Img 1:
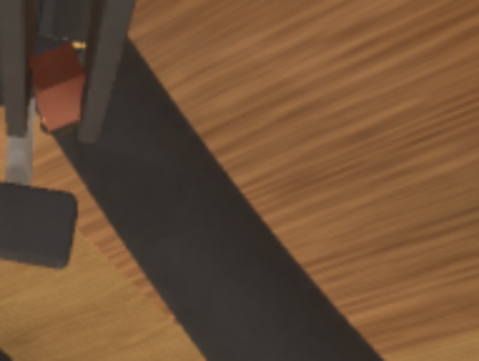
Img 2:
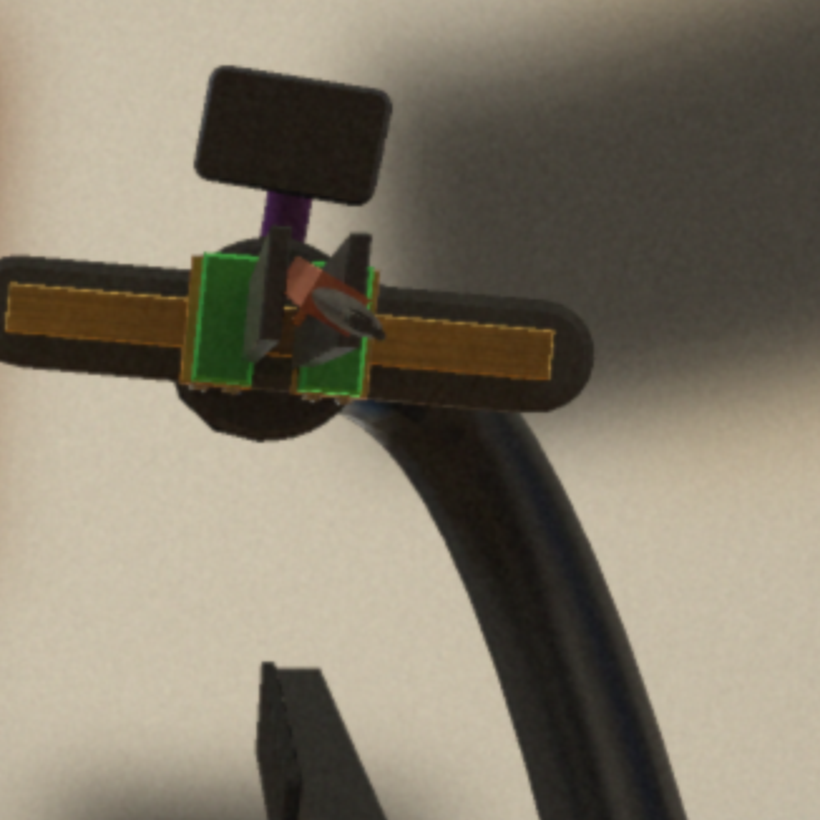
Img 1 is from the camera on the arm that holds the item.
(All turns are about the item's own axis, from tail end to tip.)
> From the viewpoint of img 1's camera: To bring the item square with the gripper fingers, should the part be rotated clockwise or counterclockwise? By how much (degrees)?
Clockwise, 26 degrees

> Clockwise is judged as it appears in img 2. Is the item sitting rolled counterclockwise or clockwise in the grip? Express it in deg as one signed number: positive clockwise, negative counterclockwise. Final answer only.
26
